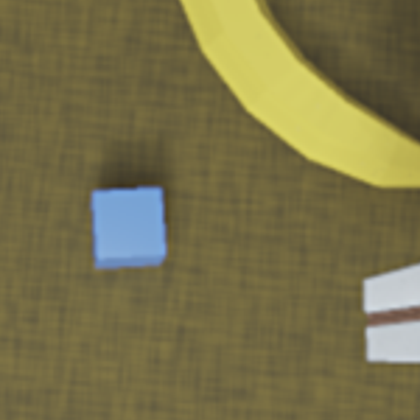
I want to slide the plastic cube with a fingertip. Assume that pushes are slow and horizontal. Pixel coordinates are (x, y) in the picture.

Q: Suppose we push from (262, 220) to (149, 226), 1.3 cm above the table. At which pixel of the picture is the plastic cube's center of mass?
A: (127, 229)

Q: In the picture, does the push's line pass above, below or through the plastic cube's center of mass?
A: Through it

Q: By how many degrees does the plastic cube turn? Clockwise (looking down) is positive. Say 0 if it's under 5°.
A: 0
